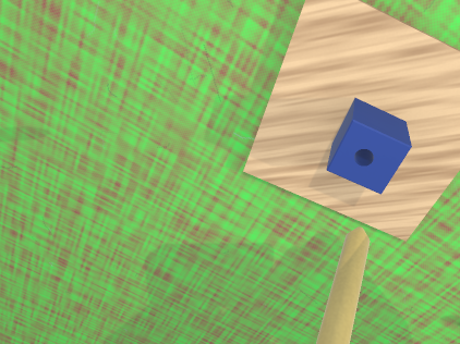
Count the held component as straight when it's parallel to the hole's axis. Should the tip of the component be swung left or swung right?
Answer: It should be swung left.
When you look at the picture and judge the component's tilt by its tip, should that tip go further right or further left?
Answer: The tip should go further left.
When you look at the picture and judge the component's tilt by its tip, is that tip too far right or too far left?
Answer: The tip is too far right.
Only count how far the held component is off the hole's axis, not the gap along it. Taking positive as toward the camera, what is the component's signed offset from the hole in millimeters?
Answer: -0.6 mm
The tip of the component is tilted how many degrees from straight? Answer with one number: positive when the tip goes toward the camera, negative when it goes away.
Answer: +7°
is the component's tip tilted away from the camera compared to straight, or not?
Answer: no
